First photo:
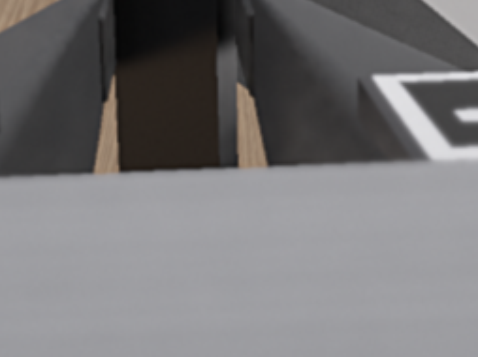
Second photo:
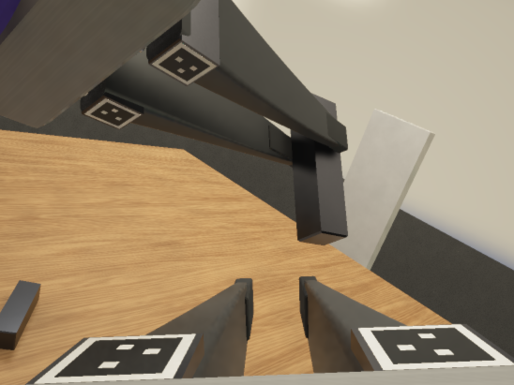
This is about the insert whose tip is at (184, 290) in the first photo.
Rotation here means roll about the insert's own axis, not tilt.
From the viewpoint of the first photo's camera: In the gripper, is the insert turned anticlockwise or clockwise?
Clockwise

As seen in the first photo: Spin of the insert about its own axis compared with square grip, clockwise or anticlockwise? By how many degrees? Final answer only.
14° clockwise

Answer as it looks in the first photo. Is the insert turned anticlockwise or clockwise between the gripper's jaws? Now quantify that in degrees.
14° clockwise

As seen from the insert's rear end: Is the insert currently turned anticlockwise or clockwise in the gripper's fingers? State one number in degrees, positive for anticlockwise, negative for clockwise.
-14
